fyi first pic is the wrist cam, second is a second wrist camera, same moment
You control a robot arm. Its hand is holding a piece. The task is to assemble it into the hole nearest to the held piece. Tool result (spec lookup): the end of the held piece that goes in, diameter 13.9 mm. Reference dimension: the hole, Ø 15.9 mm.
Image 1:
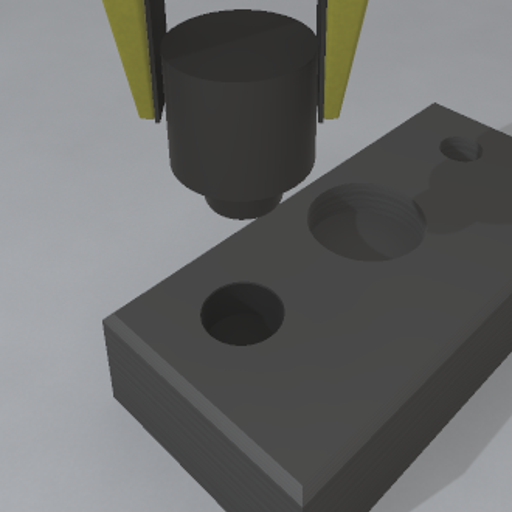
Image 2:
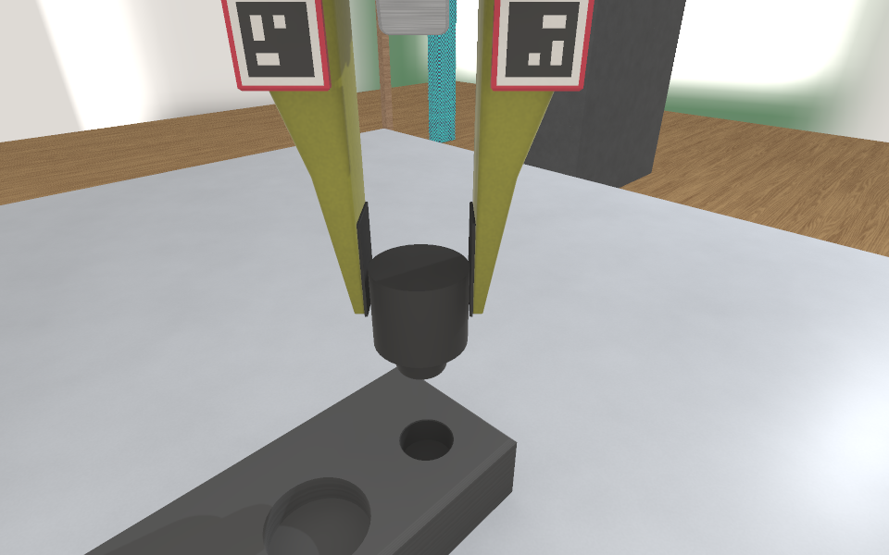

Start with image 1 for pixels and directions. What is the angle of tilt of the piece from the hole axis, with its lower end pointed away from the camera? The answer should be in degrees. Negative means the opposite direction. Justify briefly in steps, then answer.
If it were straight, the piece would be seen about 52° from end-on
It's seen about 52° from end-on
Its top leans 52 - 52 = 0°
So: 0
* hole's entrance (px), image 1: (242, 312)
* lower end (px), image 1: (243, 195)
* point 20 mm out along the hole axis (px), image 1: (240, 233)
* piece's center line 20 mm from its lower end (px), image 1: (241, 99)
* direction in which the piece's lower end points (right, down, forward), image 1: [0.00, 0.88, 0.48]
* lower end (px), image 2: (421, 363)
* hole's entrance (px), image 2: (426, 439)
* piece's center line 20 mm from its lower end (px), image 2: (419, 302)
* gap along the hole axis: 28.7 mm
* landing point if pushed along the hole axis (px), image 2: (423, 439)
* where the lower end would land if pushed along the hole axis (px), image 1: (247, 312)
